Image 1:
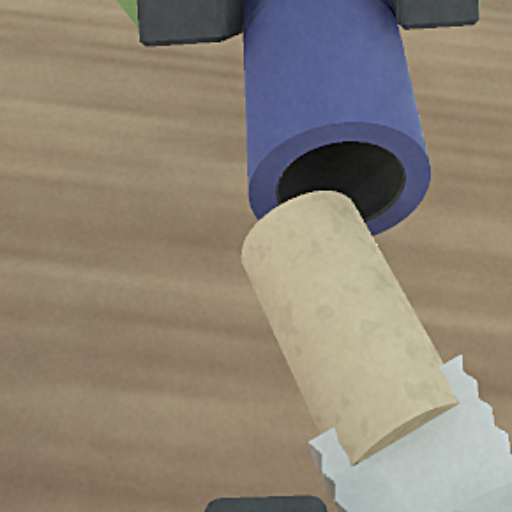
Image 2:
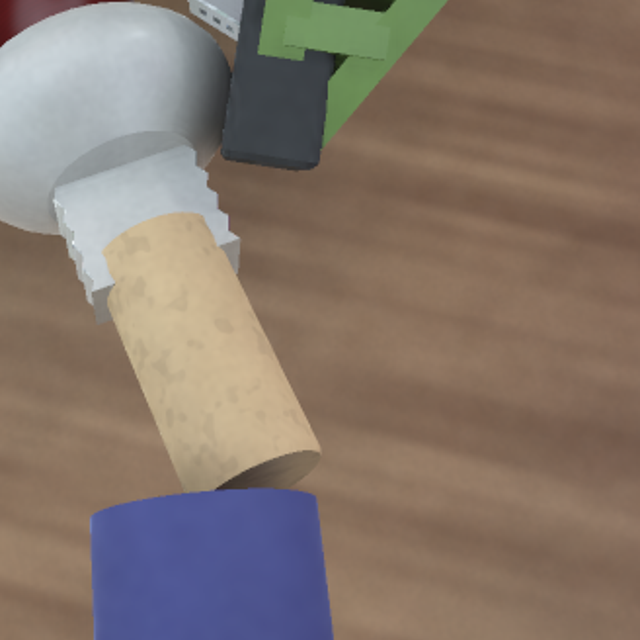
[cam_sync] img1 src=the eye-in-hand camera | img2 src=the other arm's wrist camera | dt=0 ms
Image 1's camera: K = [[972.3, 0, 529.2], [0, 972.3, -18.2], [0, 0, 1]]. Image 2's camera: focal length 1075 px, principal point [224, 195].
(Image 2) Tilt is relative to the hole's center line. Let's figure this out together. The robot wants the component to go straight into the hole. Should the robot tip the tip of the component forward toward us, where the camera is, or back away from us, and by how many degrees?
Back away from us, 7 degrees.
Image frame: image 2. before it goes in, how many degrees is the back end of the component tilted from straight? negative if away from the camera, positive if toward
-7°
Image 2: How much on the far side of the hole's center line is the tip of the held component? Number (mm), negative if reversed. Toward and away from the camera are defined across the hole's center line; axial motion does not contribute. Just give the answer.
2.6
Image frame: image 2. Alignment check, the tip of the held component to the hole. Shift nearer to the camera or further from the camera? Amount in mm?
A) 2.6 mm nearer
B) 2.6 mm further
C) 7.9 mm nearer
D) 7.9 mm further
A
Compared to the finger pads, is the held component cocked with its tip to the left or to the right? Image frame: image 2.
right
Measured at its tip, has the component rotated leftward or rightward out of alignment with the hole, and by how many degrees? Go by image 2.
Rightward, 18°
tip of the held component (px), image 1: [297, 230]
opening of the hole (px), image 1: [341, 186]
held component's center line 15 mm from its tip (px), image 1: [376, 385]
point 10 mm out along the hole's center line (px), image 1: [354, 286]
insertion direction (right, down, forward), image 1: [-0.25, -0.60, 0.76]
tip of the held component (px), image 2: [259, 484]
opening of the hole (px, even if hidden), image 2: [203, 510]
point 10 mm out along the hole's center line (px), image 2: [192, 364]
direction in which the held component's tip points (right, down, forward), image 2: [0.40, 0.78, -0.49]
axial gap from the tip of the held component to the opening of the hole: 1.7 mm
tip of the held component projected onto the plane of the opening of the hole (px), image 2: [261, 510]
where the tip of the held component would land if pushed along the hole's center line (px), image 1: [296, 213]
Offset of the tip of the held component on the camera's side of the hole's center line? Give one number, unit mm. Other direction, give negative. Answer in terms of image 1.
-2.6
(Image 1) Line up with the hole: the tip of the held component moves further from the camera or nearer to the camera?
nearer
